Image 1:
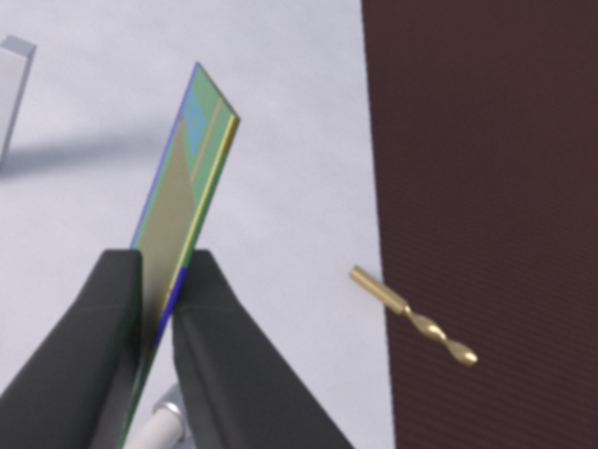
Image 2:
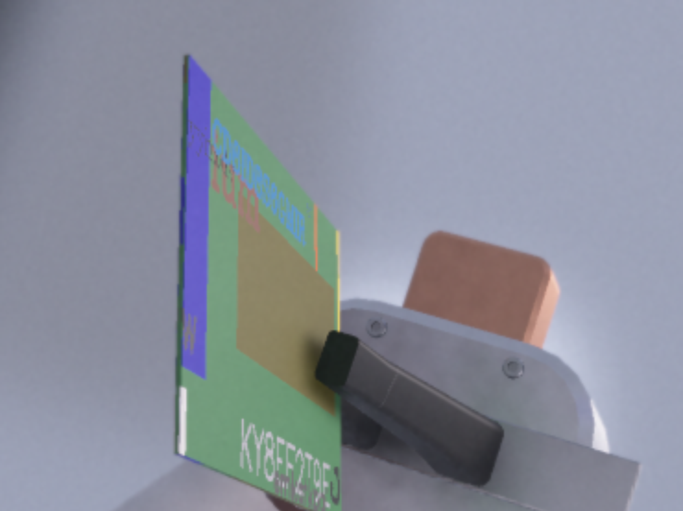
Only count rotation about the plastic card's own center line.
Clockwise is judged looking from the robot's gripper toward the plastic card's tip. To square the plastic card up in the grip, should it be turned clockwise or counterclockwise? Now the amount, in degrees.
counterclockwise, 20 degrees
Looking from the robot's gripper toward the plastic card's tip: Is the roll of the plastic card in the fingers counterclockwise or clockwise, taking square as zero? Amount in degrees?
clockwise, 20 degrees
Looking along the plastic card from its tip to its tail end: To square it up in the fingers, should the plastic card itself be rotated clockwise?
yes
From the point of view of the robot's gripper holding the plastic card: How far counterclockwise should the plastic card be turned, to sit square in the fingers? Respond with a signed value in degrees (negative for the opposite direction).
20
